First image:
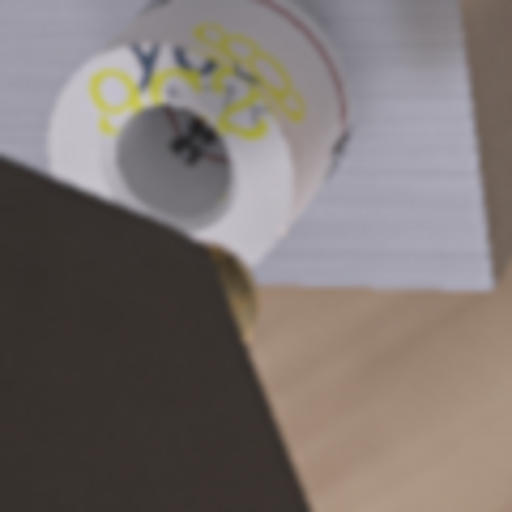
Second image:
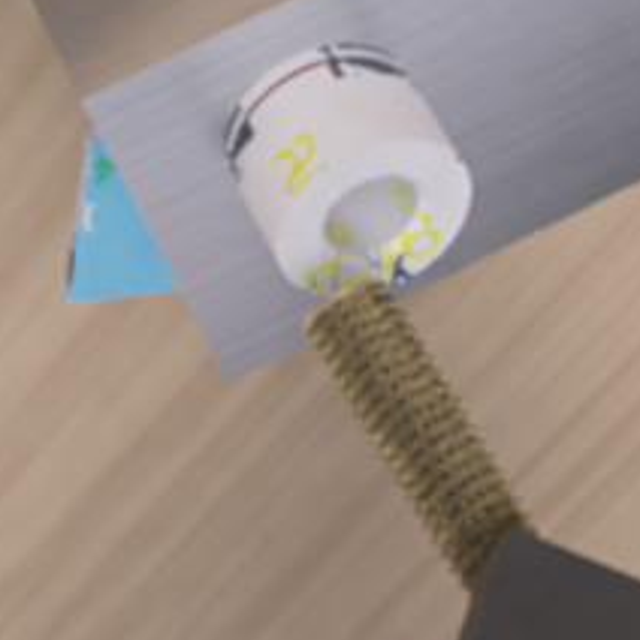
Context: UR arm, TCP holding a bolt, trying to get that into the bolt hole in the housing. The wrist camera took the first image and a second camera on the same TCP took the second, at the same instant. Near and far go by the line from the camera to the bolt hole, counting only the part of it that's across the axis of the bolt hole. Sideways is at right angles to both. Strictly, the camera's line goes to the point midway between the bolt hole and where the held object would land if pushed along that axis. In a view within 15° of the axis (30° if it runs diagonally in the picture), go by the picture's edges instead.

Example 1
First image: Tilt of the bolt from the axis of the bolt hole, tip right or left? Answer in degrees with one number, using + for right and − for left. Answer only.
+18

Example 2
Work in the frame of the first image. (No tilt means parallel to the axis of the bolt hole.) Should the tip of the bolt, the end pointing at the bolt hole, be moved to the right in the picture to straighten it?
No

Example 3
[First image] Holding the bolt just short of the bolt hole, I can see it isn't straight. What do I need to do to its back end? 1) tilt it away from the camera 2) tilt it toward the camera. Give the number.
1

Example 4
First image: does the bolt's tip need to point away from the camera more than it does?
no

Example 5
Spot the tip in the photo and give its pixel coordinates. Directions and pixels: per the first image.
(207, 299)

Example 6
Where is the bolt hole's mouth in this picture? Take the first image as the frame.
(169, 166)

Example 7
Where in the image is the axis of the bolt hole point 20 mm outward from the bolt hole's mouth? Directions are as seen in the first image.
(51, 294)

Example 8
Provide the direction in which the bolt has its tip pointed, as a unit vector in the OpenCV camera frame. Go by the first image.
[0.52, -0.06, 0.85]

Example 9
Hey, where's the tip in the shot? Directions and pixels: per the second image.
(343, 304)

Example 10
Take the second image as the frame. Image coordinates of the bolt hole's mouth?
(374, 221)

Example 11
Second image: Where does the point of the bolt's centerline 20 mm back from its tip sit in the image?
(471, 513)

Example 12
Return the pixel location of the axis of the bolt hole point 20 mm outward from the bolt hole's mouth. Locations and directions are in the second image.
(471, 388)

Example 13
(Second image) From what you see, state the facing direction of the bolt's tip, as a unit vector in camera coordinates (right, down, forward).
[-0.52, -0.84, 0.15]

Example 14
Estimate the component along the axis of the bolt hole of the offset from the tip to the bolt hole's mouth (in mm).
10.4 mm

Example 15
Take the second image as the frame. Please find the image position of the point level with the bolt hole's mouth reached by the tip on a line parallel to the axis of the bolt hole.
(295, 217)

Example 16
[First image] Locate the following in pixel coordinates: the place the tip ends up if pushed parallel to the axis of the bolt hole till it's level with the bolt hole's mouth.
(262, 232)
